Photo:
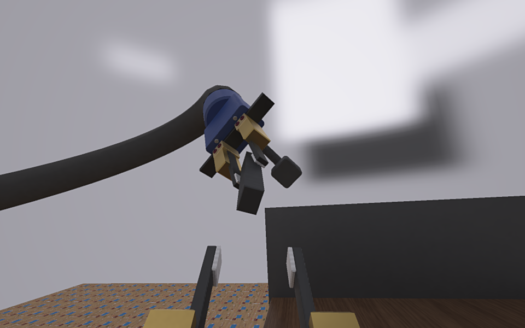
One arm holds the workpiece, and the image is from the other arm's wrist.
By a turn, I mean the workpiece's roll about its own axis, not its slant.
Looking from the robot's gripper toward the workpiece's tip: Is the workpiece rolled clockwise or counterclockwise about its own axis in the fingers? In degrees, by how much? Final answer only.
Clockwise, 23 degrees
